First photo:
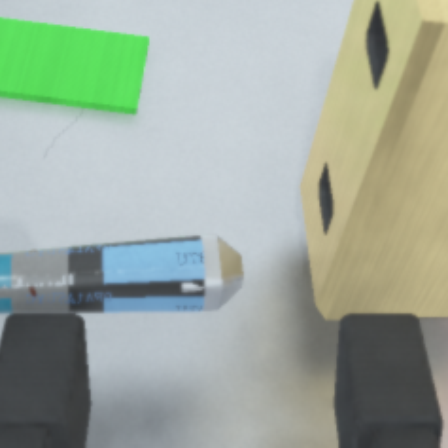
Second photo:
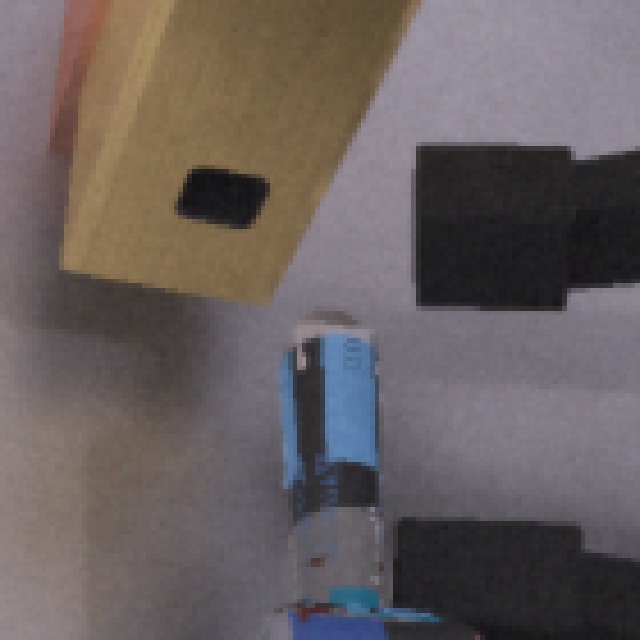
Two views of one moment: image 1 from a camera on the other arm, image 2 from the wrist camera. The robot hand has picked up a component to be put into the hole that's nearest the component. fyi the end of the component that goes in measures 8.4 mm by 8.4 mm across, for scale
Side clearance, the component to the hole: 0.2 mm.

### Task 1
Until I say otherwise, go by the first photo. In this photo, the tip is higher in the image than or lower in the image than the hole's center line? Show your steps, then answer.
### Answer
Tip at (241, 271), hole at (325, 198)
Gap along the axis ≈ 13.7 mm
Pushed straight in, it lands at (336, 268)
Its miss has a component of 70.4 px toward the bottom of the picture
Scale that way ≈ 7.1 px/mm
Offset = 70.4 / 7.1 = 9.9 mm
So: lower
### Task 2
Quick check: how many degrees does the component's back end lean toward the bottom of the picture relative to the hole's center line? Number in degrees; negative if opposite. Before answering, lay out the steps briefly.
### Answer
Tip at (241, 271)
30 mm back along its center line: (25, 281)
If it were straight, that would be at (25, 275)
The difference has a component of 6.0 px toward the bottom of the picture
At about 7.63 px/mm, that's 6.0 / 7.63 = 0.8 mm
Its back end leans asin(0.8 / 30) = 2° that way, so its tip points toward the top of the picture
So: 2
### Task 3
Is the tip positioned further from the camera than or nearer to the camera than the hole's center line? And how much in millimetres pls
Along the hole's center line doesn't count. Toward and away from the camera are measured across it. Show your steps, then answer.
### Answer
The first photo: tip at (241, 271), hole at (325, 198)
The second photo: tip at (326, 321), hole at (222, 198)
Let g be the gap along the axis, d the offset away from the first photo's camera, and s the offset downward in the first photo
s ≈ 9.9 mm
In the first photo it looks 12.2 mm out along the axis: 0.98 g + 0.21 d - 0.01 s = 12.2
In the second photo it looks 11.0 mm across the axis (right is positive): -0.66 d + 0.75 s = 11.0
Solving: g = 13.7 mm, d = -5.4 mm
So: nearer, 5.4 mm
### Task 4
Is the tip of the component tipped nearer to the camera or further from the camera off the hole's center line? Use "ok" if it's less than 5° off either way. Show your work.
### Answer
If it were straight, the component would be seen about 83° from end-on
It's seen about 82° from end-on
Its back end leans 83 - 82 = 1° nearer to the camera, so its tip points further from the camera
So: ok
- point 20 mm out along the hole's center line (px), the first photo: (192, 200)
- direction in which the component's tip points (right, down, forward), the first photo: [0.99, -0.01, 0.13]
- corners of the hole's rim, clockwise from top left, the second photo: (192, 163), (275, 180), (250, 231), (170, 215)
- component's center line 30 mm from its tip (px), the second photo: (340, 594)
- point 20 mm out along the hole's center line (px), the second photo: (216, 354)
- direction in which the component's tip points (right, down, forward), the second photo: [-0.06, -0.74, 0.67]
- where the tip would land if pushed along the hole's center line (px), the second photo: (324, 217)
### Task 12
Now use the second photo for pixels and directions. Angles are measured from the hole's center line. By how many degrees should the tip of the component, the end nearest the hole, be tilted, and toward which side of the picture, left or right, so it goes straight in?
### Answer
2° to the right
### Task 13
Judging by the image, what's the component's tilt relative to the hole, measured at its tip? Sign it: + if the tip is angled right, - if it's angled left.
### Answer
-2°
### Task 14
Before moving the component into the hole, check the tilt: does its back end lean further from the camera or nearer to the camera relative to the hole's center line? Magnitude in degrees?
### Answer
0°
